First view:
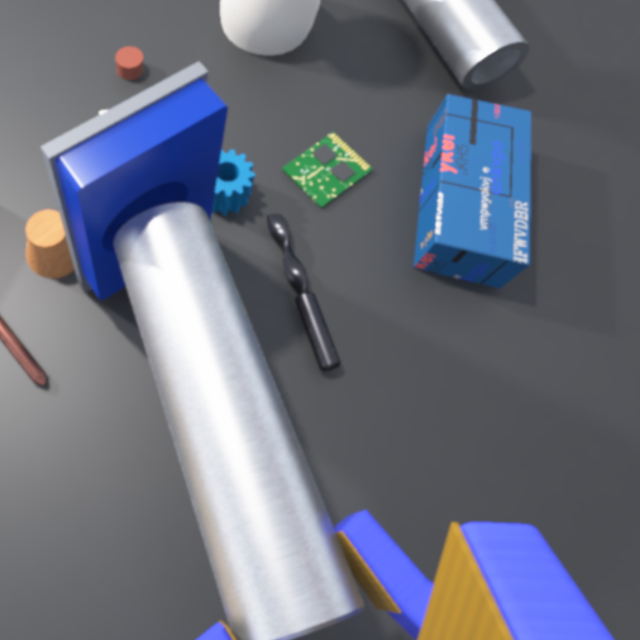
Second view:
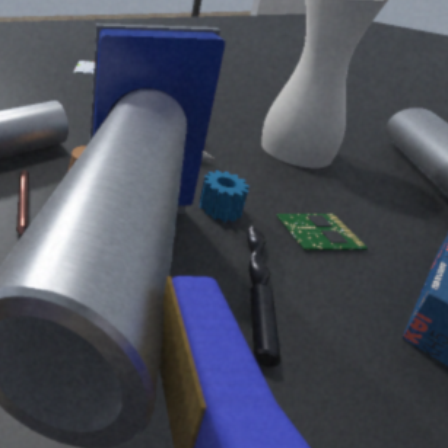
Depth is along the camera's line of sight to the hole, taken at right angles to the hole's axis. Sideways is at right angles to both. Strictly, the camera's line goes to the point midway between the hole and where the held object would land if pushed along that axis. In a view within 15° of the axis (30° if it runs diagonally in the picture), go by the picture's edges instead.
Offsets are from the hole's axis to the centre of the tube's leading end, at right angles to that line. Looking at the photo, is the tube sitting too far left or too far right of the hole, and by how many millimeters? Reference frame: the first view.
Too far right, 1.4 mm
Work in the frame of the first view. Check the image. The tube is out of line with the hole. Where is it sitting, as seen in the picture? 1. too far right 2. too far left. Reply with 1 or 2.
1
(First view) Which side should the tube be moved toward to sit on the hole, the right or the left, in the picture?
left
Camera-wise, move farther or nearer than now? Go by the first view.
Farther
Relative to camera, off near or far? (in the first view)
Near
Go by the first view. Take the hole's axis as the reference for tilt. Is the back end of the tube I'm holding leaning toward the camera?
Yes.
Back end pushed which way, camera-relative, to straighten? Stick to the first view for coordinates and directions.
Away from the camera.
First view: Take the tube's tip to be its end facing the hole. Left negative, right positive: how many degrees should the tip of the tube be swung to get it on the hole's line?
-15°
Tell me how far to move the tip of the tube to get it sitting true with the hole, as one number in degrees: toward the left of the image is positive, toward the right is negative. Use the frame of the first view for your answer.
15°
